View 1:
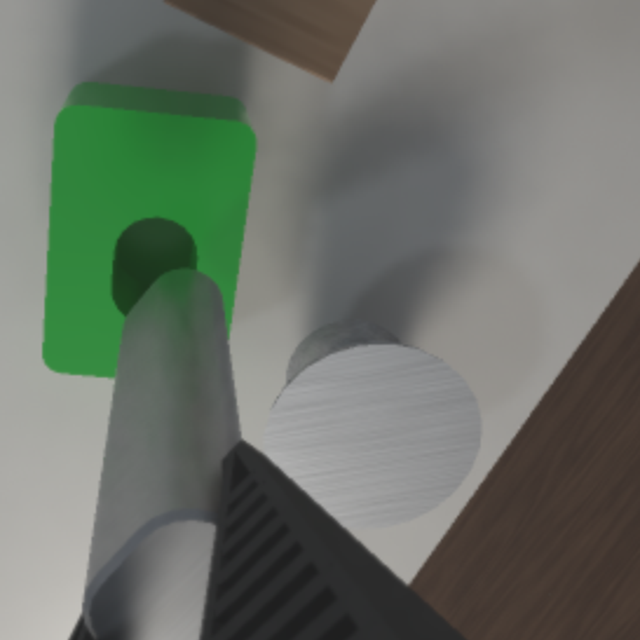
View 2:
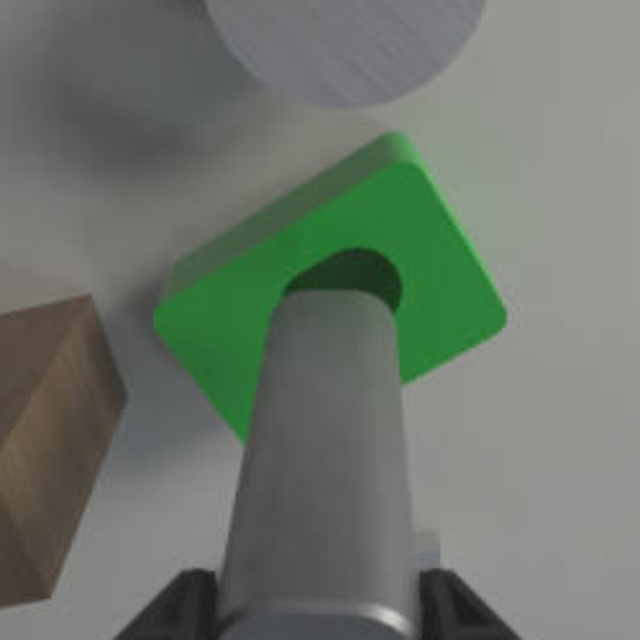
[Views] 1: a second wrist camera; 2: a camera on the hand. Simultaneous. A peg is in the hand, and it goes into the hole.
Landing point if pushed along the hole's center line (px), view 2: [330, 283]
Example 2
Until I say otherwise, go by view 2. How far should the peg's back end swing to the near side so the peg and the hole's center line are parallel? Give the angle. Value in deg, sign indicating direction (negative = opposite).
2
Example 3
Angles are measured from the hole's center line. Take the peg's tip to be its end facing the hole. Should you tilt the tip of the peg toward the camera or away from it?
away
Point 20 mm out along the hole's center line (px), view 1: [152, 301]
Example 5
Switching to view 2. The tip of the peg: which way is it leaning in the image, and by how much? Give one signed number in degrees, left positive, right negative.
-2°
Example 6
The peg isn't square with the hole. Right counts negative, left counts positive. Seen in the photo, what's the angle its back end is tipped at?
2°
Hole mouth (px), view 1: [154, 272]
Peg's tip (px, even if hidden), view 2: [331, 327]
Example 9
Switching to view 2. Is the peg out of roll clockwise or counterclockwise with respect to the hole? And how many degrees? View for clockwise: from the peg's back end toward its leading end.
32° clockwise
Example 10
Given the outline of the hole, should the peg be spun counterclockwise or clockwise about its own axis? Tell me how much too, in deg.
32° counterclockwise
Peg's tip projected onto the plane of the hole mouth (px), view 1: [172, 275]
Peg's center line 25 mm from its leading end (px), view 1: [172, 358]
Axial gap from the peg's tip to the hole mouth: 28.3 mm
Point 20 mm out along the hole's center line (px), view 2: [342, 331]
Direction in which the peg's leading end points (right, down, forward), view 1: [0.00, -0.34, 0.94]
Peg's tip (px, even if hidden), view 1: [172, 317]
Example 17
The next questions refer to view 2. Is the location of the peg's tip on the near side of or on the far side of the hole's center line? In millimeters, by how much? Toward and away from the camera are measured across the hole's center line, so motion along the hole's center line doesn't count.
4.8 mm to the near side
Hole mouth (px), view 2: [340, 300]
